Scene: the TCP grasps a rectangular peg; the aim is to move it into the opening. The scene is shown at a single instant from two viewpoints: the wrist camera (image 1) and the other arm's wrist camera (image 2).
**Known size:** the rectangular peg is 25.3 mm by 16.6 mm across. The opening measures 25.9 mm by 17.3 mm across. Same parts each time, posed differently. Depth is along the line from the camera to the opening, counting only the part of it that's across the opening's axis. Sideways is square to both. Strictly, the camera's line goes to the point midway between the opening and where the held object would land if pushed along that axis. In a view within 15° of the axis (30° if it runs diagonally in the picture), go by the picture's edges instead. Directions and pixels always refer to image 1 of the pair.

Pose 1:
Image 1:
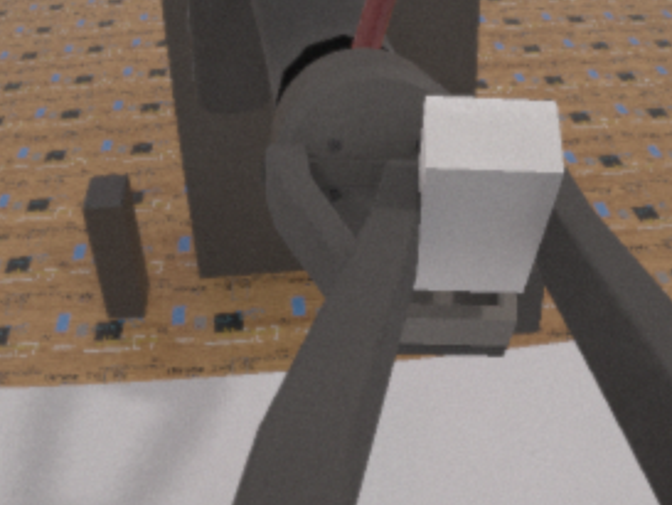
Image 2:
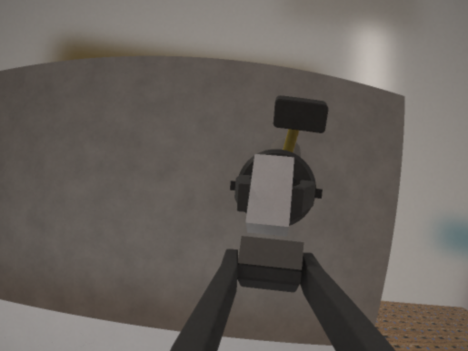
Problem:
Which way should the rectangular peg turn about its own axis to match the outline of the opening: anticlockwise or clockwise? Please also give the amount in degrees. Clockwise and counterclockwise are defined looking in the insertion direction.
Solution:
0°

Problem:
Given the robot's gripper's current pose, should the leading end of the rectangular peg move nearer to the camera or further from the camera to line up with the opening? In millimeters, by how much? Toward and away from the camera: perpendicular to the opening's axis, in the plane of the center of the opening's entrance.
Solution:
Further, 1.7 mm

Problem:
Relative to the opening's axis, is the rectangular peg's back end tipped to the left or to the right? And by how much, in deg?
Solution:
0°

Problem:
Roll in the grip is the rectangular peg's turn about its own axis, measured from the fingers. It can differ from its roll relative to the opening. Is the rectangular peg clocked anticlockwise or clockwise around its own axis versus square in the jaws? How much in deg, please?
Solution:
0°

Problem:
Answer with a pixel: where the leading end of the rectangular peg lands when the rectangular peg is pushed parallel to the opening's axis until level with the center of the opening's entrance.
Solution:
(462, 280)

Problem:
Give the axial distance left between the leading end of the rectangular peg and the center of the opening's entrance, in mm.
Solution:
10.8 mm

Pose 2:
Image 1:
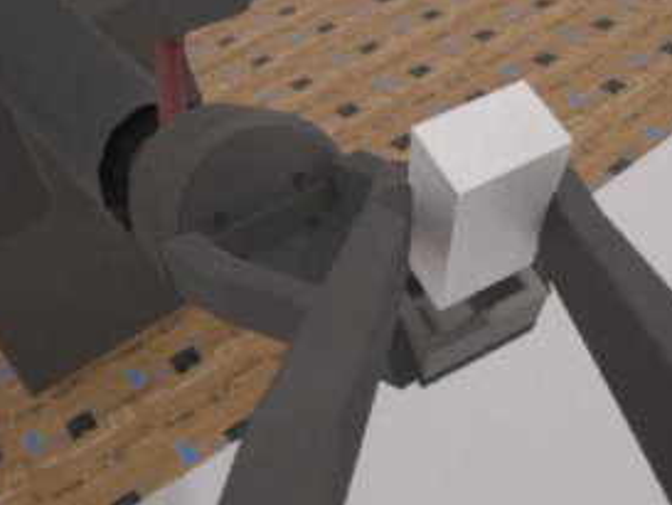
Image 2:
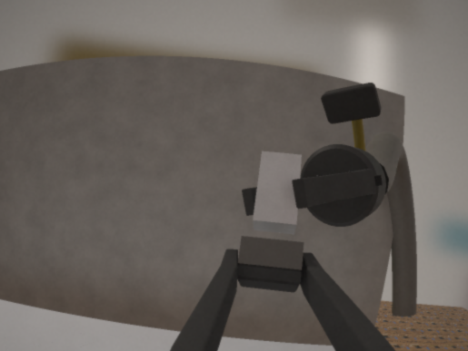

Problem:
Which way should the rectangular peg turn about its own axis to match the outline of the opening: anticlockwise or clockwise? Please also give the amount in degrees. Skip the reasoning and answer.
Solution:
0°

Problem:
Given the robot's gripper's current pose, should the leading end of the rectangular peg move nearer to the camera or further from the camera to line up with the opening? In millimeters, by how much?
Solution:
Further, 0.1 mm

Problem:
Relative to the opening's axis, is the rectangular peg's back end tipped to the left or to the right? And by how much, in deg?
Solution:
0°

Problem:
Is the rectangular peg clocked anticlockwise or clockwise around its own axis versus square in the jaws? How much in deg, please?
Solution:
Anticlockwise, 30°

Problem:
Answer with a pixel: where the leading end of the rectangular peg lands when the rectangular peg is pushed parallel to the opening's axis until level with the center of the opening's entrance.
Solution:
(462, 282)

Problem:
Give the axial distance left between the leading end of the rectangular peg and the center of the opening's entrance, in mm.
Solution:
11.7 mm

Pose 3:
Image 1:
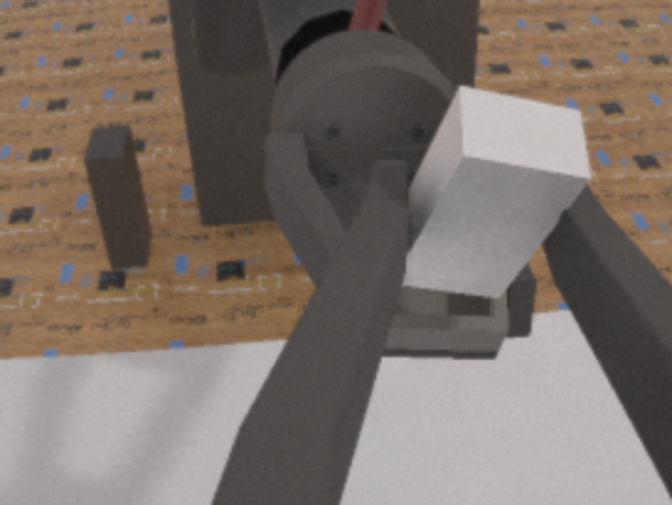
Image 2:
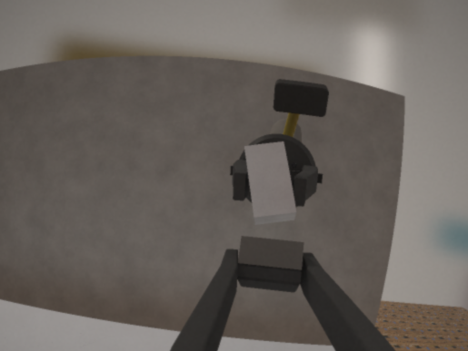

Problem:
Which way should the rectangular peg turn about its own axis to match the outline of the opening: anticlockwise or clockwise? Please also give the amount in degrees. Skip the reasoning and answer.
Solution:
0°

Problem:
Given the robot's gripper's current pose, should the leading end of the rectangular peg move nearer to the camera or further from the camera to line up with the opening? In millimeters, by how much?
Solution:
Further, 2.5 mm

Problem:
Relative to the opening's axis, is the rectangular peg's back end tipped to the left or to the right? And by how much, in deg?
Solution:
Right, 12°

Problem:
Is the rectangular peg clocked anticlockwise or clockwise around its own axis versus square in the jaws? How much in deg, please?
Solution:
Anticlockwise, 1°

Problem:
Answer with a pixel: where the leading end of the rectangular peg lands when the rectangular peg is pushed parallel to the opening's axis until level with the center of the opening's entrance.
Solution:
(439, 290)

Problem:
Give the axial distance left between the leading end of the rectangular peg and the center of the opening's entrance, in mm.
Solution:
18.4 mm

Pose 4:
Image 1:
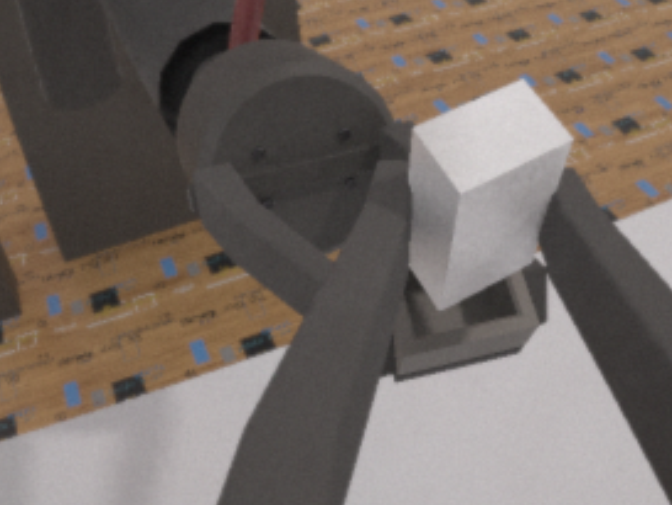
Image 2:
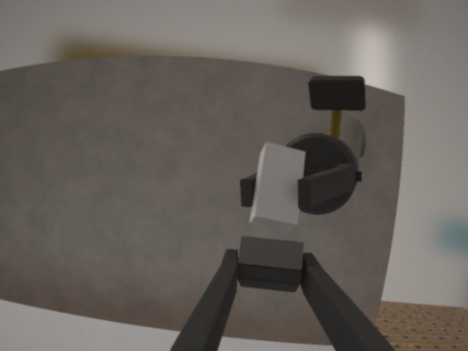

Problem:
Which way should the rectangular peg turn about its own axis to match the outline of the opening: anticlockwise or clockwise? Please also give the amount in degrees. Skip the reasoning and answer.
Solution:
Clockwise, 15°

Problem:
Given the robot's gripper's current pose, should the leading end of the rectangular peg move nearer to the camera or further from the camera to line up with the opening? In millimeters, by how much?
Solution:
Nearer, 3.0 mm

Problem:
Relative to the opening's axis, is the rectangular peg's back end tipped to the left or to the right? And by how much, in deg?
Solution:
Left, 5°

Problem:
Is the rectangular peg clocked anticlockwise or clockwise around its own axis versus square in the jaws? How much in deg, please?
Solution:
Anticlockwise, 31°

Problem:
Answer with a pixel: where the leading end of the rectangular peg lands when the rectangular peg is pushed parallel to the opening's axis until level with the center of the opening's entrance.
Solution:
(458, 280)

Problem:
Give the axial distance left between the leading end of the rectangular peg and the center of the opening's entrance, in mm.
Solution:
12.6 mm

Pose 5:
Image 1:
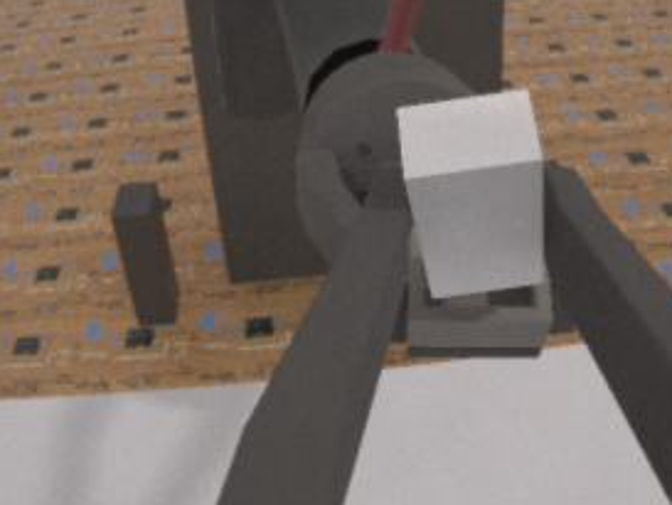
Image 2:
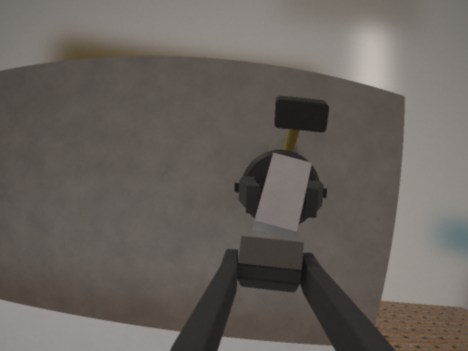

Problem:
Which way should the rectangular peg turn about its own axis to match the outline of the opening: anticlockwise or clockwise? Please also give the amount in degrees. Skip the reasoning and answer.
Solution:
Clockwise, 6°

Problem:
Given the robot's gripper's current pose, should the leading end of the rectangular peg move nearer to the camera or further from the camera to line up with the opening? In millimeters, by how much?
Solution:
Further, 2.0 mm

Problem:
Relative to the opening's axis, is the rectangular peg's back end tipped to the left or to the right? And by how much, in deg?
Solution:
Left, 8°

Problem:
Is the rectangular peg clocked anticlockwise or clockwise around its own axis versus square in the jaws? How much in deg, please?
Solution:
Anticlockwise, 5°

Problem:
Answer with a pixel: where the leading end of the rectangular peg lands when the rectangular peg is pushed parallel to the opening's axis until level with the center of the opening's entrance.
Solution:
(479, 280)

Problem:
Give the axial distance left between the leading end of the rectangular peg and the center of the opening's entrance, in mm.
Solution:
10.5 mm

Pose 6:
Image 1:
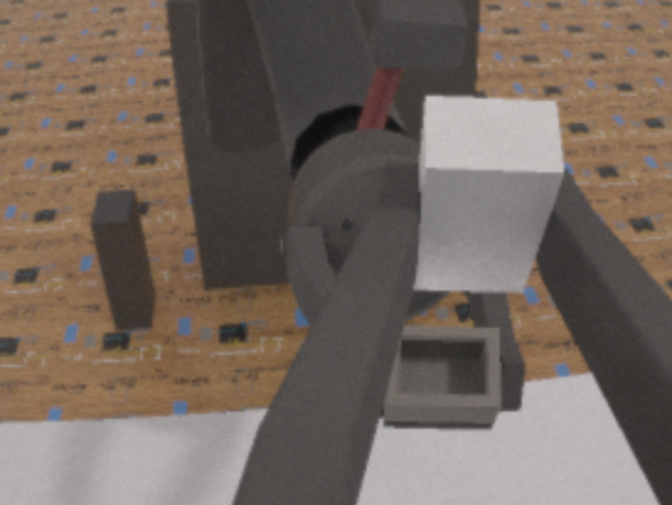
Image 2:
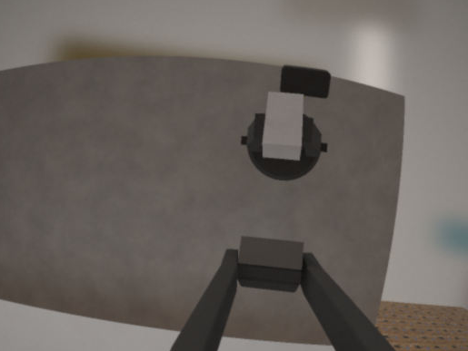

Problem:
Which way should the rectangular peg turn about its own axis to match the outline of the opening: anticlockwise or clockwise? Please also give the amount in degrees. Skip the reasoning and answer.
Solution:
0°

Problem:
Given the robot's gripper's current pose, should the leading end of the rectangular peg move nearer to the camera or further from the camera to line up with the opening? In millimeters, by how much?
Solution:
0.0 mm

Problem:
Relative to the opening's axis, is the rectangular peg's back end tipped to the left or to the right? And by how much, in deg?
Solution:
0°

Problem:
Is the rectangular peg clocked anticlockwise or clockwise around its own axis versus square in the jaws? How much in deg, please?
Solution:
0°

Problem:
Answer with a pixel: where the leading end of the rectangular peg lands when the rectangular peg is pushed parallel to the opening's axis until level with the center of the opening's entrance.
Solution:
(443, 365)

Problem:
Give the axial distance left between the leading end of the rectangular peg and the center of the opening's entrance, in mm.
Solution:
66.4 mm
